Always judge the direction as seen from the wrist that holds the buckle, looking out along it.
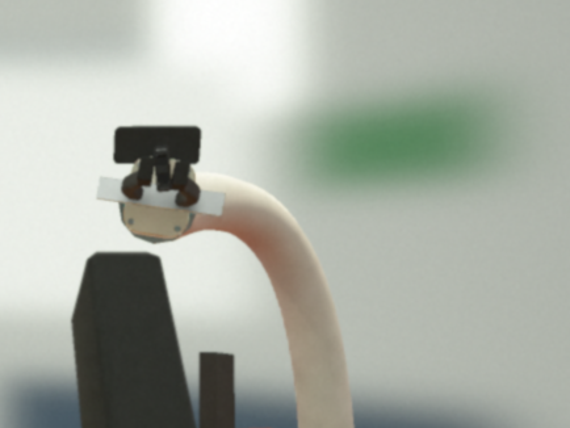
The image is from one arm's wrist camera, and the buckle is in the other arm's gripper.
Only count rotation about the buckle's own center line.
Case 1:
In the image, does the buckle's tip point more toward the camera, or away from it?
toward
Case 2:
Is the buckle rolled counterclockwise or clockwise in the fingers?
clockwise
